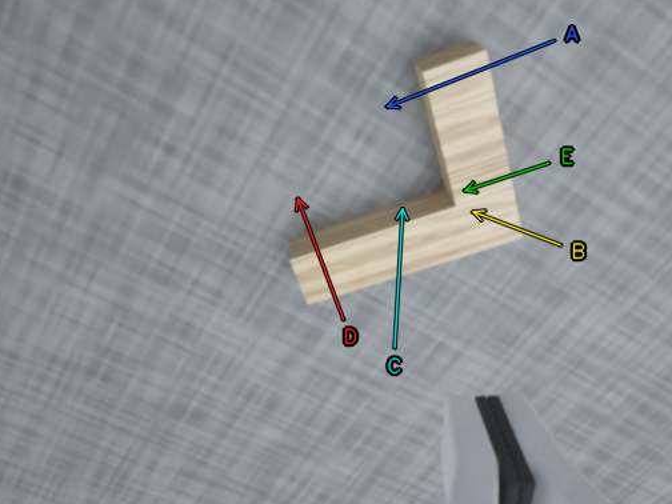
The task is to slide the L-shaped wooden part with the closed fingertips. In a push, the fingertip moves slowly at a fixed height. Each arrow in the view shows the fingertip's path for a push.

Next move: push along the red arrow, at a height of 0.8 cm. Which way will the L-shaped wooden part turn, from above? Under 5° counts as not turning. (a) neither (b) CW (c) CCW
b
